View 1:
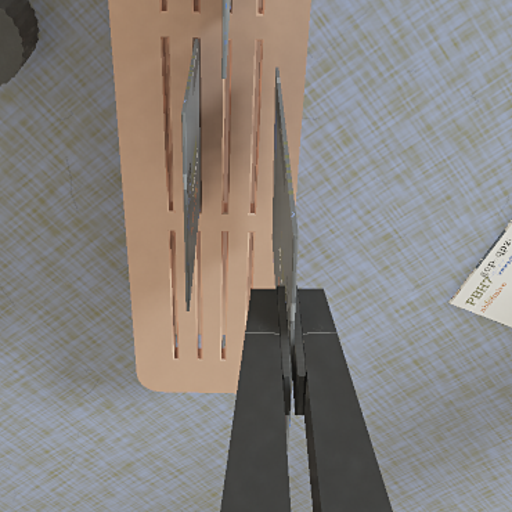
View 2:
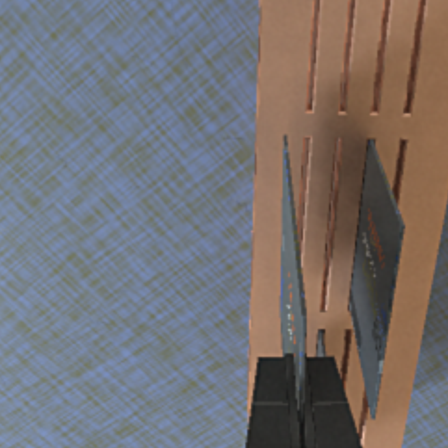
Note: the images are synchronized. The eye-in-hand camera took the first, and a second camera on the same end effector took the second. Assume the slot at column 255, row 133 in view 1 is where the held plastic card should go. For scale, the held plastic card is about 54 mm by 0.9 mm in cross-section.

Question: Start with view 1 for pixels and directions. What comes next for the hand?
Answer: Shift the held plastic card 5.3 mm left and 4.5 mm to the near side. Then push it straight in.
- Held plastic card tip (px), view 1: [275, 158]
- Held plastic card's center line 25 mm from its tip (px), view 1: [278, 200]
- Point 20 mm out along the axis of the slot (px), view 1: [256, 163]
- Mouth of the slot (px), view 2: [301, 230]
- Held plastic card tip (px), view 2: [283, 229]
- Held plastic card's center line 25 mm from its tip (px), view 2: [286, 274]
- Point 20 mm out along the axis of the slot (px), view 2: [305, 263]
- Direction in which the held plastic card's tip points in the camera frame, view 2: [0.00, -0.57, 0.82]
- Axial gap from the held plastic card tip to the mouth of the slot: 8.2 mm
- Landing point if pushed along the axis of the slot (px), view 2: [282, 216]
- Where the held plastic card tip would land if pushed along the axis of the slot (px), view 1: [274, 146]
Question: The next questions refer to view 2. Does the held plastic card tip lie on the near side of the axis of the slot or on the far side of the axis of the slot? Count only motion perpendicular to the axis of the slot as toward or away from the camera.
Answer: Near side
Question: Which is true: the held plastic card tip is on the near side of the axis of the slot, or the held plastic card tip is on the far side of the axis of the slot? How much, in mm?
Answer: 4.8 mm to the near side
